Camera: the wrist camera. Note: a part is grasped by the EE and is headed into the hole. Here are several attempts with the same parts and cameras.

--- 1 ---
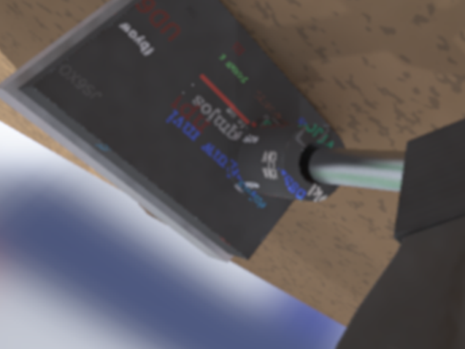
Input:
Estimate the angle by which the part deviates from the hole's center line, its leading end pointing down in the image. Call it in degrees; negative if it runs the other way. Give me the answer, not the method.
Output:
0
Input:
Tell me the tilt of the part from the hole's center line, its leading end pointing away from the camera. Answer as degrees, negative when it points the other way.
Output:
0
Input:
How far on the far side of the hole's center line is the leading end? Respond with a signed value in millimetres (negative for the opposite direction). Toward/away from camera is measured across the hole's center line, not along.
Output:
-0.3
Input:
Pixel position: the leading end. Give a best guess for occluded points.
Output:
[322, 164]
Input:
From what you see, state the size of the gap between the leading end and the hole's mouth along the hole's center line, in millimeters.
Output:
3.1 mm

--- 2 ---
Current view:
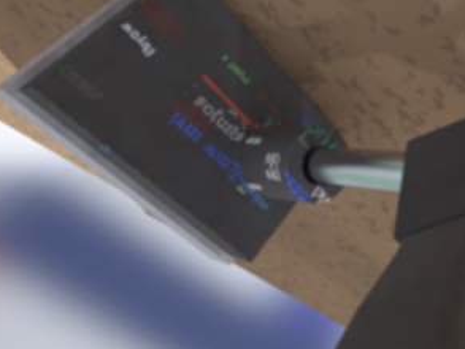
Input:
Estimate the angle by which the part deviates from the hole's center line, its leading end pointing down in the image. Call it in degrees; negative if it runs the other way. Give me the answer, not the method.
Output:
0
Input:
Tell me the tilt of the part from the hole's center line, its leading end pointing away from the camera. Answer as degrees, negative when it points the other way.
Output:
0
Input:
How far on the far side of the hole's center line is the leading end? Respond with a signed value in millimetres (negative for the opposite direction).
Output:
0.0
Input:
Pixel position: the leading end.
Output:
[322, 164]
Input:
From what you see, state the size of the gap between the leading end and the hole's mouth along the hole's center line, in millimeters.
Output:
1.0 mm

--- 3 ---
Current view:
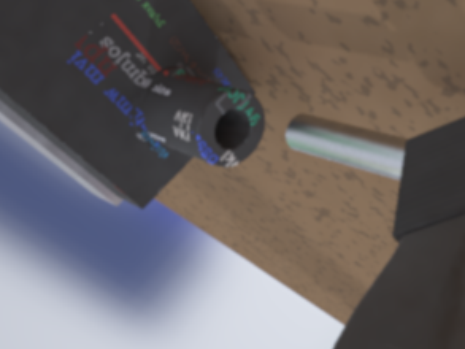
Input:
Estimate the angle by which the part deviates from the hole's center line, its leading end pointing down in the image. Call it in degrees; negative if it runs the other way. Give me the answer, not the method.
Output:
2
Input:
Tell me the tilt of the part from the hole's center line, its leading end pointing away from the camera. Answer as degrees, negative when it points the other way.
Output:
2
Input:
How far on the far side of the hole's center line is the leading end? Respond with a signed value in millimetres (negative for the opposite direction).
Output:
2.3
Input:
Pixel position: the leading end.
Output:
[298, 131]
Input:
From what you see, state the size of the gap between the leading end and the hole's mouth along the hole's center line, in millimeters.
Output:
20.1 mm

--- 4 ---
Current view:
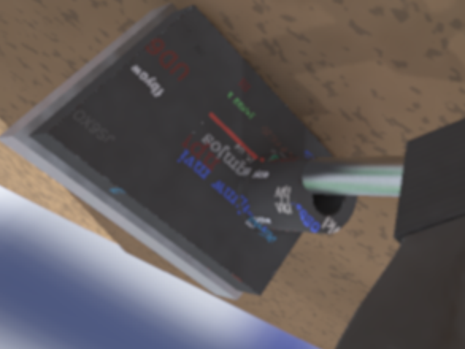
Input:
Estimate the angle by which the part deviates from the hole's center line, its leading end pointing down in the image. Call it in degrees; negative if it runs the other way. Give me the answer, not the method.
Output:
0
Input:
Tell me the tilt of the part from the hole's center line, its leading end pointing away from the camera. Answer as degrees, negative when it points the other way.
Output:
0
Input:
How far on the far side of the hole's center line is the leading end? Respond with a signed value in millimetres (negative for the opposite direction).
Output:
-7.2
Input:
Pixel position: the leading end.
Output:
[315, 175]
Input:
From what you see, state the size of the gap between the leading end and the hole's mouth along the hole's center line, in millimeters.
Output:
2.3 mm
